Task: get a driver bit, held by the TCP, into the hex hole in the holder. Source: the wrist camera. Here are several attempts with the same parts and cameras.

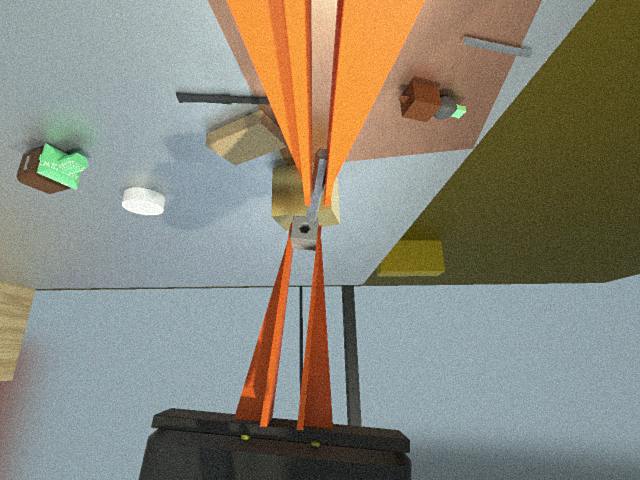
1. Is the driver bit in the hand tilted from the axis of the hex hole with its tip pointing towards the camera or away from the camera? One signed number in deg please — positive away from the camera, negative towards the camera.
-3
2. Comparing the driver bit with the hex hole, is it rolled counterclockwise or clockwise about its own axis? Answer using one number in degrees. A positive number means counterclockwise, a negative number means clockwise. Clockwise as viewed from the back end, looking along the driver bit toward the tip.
4
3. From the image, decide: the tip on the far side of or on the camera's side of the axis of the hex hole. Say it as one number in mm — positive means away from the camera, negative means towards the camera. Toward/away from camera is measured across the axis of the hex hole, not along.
0.6
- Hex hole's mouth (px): [304, 227]
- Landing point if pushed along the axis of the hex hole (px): [311, 226]
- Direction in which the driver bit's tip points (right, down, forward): [-0.11, 0.32, 0.94]

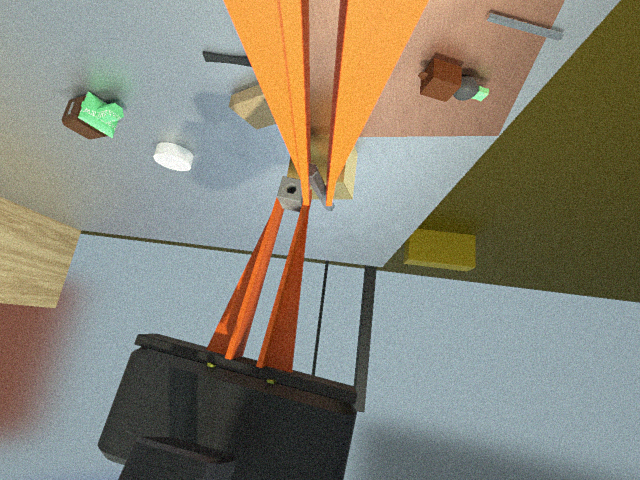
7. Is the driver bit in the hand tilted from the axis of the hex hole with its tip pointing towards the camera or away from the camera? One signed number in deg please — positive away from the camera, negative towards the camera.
4
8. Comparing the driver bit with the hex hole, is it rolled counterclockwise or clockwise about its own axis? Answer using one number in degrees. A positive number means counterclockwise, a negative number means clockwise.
-1
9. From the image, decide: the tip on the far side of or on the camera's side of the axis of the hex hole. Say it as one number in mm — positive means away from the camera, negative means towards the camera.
-22.2
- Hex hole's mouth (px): [291, 188]
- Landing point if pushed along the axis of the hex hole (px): [330, 216]
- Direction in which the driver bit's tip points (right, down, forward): [0.14, 0.11, 0.98]

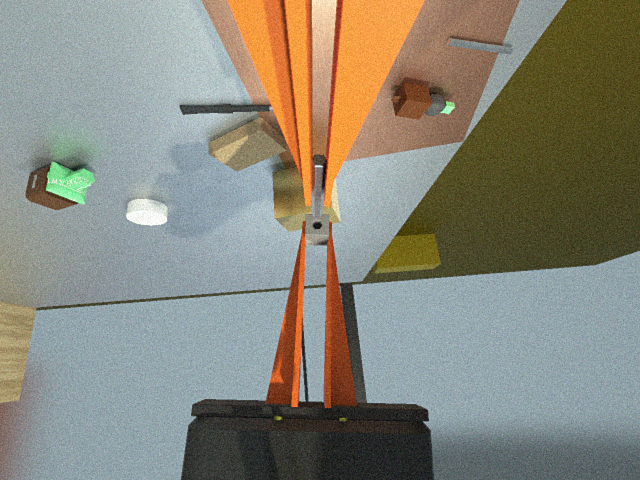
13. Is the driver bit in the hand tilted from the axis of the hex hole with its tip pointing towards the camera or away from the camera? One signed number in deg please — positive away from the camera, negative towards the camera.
2
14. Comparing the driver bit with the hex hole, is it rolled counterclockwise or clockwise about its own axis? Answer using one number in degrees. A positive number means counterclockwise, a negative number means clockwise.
0
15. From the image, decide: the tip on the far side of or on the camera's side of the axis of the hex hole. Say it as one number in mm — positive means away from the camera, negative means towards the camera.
-3.3
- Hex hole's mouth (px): [317, 224]
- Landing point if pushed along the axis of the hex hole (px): [316, 229]
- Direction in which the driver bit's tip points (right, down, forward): [-0.03, 0.23, 0.97]
